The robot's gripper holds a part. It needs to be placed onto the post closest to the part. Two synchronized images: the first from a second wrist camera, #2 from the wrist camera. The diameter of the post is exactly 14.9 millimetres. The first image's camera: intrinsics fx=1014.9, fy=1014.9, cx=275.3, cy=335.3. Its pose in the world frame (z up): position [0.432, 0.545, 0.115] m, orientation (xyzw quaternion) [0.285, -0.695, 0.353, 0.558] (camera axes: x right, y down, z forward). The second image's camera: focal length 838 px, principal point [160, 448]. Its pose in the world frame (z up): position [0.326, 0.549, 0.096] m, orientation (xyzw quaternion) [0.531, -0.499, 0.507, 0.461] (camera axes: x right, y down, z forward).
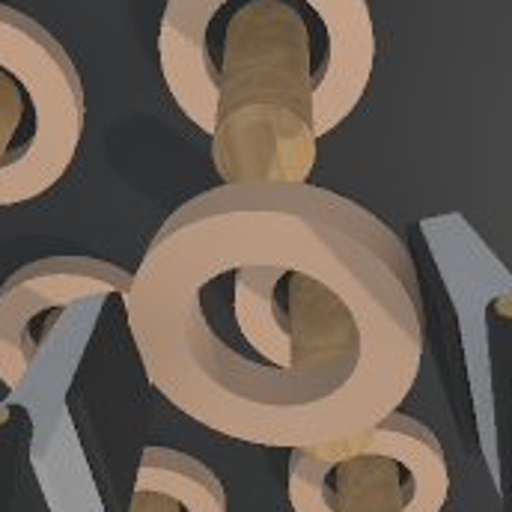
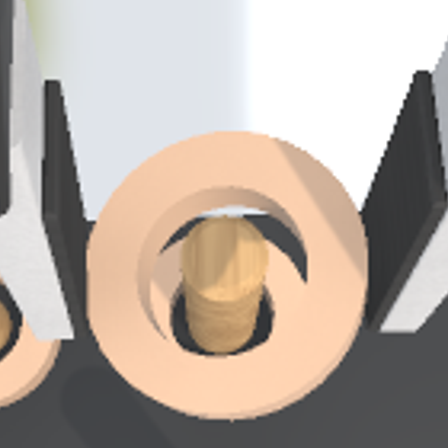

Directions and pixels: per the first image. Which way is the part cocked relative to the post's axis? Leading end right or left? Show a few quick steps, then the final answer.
Leading end at [281, 303]
10 mm back along its center line: [268, 350]
If it were straight, that would be at [281, 348]
The difference has a component of 13.3 px left
At about 8.0 px/mm, that's 13.3 / 8.0 = 1.7 mm
Its back end leans asin(1.7 / 10) = 10° that way, so its leading end points right
So: Right
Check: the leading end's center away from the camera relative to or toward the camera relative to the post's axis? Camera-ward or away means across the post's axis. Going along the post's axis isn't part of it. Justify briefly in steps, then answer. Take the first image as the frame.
The first image: leading end at [281, 303], post at [263, 157]
The second image: leading end at [229, 286], post at [224, 254]
Let g be the gap along the axis, d the offset away from the first image's camera, and s the offset to the right in the first image
s ≈ 2.7 mm
In the first image it looks 19.0 mm out along the axis: 0.44 g + 0.9 d - 0.02 s = 19.0
In the second image it looks -4.3 mm out along the axis: 0.3 g - 0.94 d - 0.16 s = -4.3
Solving: g = 21.1 mm, d = 10.9 mm
So: Away
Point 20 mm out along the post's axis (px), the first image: [261, 227]
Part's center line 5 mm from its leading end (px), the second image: [223, 276]
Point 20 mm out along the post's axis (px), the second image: [226, 211]
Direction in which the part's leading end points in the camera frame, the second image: [0.23, 0.07, 0.97]
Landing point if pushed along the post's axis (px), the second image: [226, 320]
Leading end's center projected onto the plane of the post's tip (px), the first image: [281, 223]
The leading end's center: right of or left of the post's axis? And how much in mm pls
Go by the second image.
1.0 mm right
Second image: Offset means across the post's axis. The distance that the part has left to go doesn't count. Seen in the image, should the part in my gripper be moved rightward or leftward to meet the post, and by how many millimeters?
Leftward, 1.0 mm
